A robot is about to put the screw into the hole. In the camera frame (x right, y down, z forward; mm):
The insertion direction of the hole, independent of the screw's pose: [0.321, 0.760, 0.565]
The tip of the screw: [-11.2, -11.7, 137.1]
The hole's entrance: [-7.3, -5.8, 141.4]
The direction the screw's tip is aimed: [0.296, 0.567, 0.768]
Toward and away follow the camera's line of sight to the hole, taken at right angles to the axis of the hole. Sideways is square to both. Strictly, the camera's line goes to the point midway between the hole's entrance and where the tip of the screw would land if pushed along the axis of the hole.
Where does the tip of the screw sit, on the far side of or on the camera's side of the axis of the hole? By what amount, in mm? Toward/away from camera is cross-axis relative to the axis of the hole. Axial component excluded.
0.4 mm to the far side
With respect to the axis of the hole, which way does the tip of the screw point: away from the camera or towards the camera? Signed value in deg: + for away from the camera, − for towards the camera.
15.8
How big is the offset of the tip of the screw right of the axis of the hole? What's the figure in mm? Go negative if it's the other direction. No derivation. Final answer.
-1.4
